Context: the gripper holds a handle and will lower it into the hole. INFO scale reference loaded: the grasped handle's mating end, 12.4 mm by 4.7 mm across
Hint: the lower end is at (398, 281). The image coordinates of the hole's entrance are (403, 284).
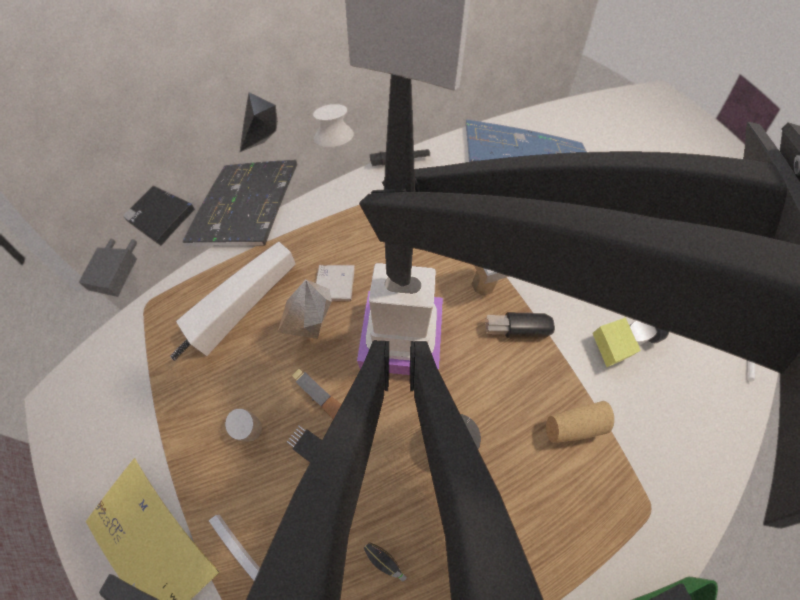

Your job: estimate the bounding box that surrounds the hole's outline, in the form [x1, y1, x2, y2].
[384, 275, 421, 293]

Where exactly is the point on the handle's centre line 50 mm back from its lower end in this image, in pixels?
(399, 202)

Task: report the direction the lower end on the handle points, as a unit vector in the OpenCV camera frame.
[-0.01, 0.48, 0.88]

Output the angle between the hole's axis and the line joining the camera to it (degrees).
32°

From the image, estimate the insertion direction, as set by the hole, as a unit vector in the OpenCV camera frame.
[-0.01, 0.49, 0.87]

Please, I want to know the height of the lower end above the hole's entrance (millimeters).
2.1 mm

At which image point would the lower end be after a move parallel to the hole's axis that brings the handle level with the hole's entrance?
(398, 284)

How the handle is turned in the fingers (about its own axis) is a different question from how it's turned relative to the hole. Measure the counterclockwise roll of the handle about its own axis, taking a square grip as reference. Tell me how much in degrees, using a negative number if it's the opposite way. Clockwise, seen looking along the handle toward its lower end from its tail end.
0

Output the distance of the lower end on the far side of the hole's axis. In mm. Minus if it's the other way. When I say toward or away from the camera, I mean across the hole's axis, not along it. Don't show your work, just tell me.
+0.1

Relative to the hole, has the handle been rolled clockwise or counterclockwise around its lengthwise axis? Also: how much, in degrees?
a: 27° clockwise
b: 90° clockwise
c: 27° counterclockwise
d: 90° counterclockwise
a

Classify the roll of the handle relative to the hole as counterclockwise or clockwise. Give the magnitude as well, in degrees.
clockwise, 27°
